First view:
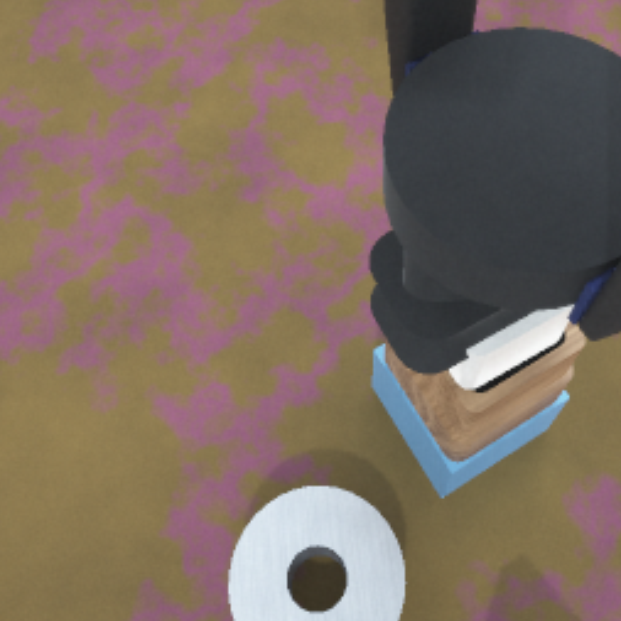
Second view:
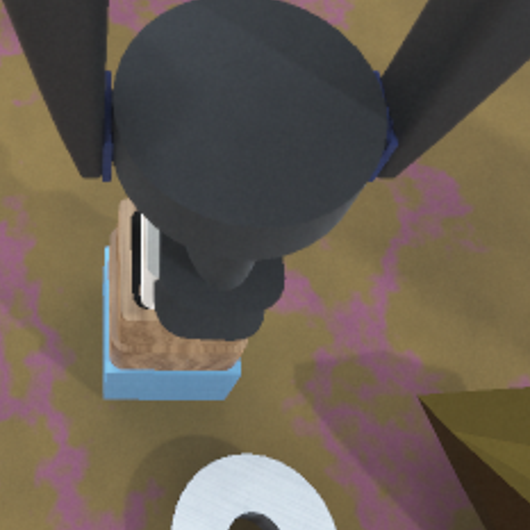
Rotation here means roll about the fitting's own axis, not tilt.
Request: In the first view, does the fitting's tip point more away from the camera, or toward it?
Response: away
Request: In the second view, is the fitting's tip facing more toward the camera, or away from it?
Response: away
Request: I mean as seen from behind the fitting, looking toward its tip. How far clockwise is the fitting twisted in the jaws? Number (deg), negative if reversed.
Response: +2.7
